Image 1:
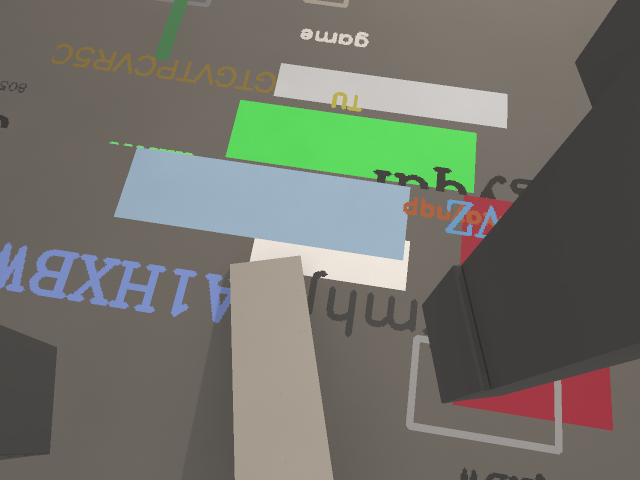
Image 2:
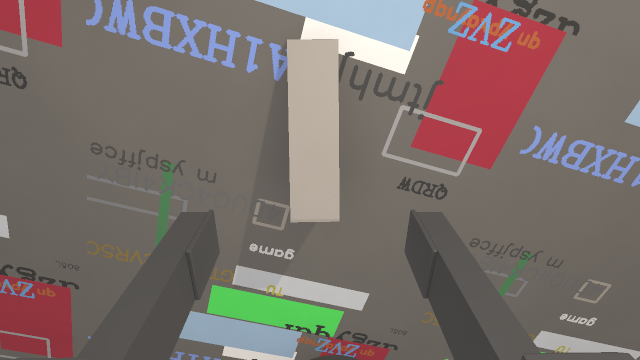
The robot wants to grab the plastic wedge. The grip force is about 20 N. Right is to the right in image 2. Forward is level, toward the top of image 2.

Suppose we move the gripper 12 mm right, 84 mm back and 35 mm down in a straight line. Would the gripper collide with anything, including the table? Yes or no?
No
